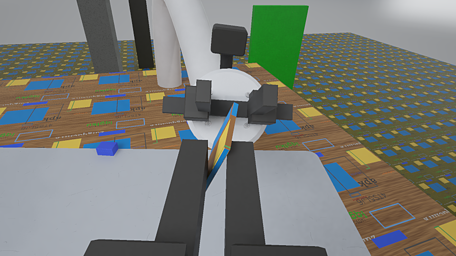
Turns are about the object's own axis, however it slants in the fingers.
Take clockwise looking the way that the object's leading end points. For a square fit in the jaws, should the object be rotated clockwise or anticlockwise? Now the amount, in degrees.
21 degrees anticlockwise

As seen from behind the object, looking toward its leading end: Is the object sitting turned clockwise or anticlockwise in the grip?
clockwise

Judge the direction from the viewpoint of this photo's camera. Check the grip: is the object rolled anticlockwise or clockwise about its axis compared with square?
clockwise

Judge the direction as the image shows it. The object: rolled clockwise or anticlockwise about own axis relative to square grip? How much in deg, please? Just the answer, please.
21 degrees clockwise
